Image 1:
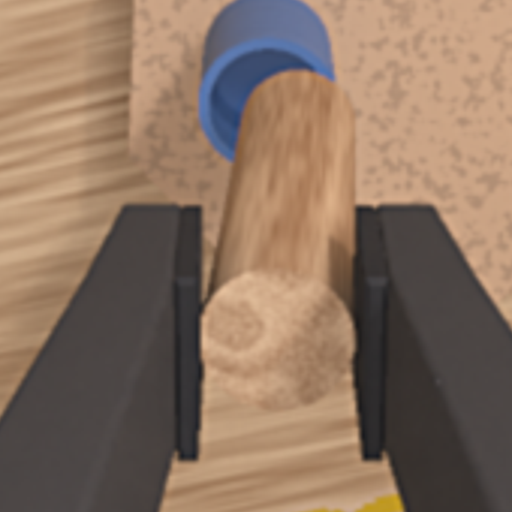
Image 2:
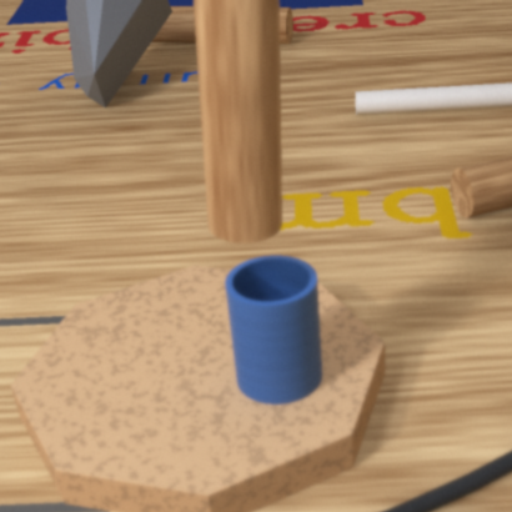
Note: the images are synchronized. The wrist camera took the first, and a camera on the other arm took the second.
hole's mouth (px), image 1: [268, 106]
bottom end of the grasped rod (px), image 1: [298, 125]
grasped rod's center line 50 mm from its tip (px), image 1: [280, 302]
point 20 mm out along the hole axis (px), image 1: [269, 160]
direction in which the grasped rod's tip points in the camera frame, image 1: [0.06, -0.29, 0.96]
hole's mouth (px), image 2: [271, 279]
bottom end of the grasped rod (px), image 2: [245, 223]
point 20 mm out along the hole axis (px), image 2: [262, 184]
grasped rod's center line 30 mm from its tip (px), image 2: [238, 63]
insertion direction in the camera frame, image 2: [0.05, 0.80, 0.60]
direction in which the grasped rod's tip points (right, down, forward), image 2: [0.00, 0.79, 0.61]
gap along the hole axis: 12.8 mm
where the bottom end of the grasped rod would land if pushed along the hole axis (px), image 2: [251, 283]
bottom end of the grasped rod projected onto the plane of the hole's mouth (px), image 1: [296, 92]
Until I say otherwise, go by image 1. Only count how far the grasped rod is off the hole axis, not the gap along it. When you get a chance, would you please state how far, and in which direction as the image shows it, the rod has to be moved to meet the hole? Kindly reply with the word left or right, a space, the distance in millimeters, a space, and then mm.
left 3.5 mm
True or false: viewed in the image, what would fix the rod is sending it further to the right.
False
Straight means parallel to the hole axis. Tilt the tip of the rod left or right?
Left
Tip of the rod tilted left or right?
Right
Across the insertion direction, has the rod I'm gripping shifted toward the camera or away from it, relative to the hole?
It has shifted toward the camera.
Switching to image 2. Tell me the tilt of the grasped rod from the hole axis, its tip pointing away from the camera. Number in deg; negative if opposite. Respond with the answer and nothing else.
1
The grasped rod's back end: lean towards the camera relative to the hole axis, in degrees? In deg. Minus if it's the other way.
1
